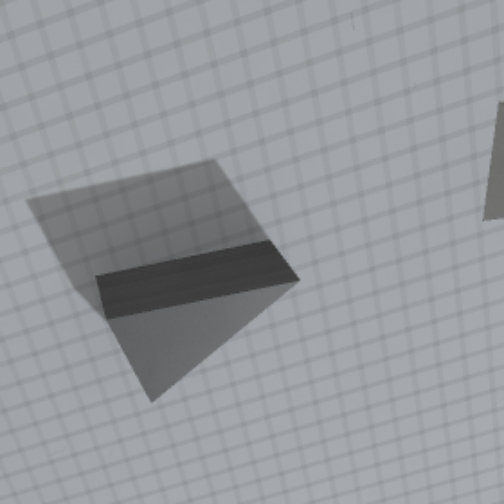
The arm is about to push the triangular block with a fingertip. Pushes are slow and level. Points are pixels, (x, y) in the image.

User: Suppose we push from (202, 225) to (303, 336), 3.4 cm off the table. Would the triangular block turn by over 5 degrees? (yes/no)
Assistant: yes
